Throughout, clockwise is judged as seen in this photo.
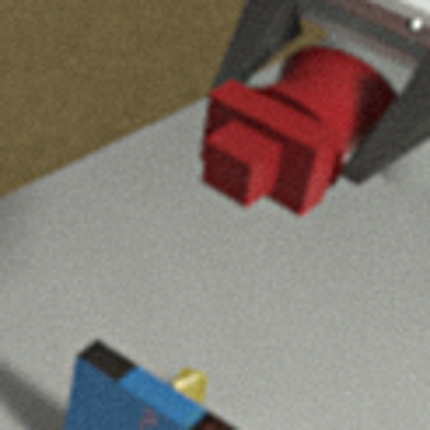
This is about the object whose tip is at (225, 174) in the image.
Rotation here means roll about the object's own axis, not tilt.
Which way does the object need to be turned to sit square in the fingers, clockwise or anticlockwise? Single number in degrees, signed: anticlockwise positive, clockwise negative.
-4

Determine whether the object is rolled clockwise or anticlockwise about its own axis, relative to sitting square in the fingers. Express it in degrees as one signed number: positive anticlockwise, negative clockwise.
4
